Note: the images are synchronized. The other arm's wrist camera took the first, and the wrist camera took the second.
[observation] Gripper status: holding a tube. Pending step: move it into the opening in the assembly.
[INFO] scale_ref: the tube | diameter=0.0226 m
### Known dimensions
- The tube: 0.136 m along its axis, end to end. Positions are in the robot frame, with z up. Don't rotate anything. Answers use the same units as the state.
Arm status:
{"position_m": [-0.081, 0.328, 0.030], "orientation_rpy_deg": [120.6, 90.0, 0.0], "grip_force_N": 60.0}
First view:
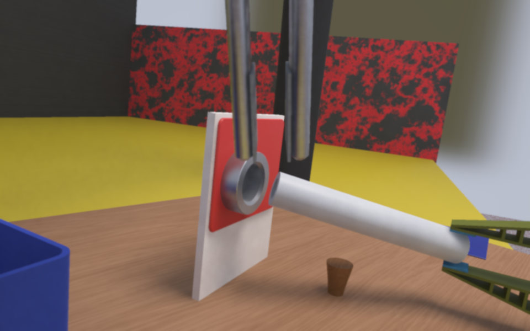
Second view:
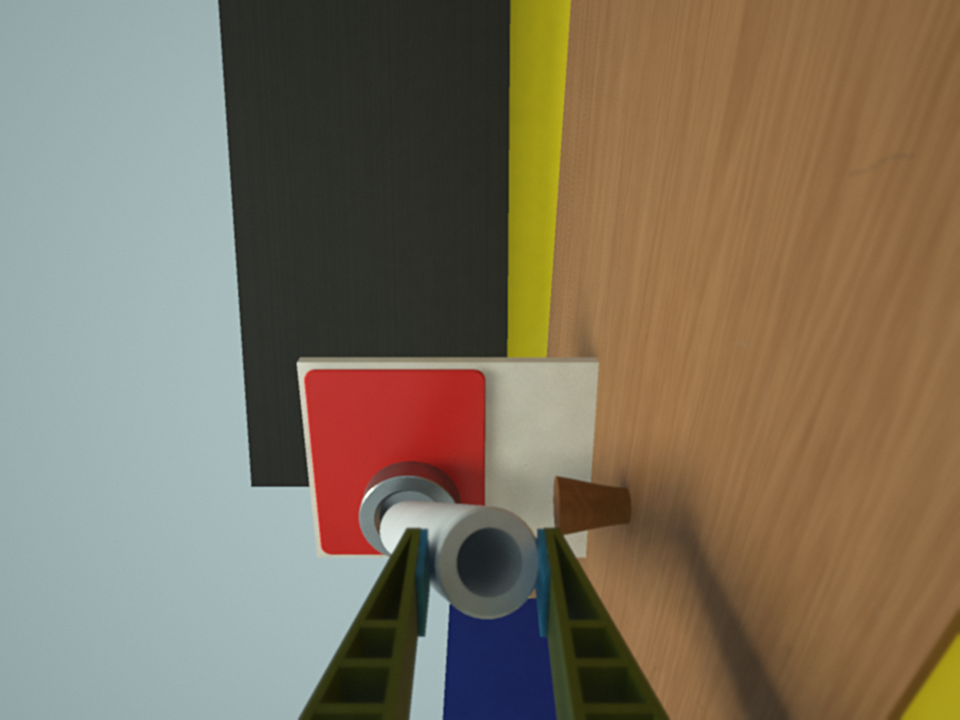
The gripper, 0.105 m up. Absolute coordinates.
[-0.081, 0.328, 0.135]

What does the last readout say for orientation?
[120.6, 90.0, 0.0]
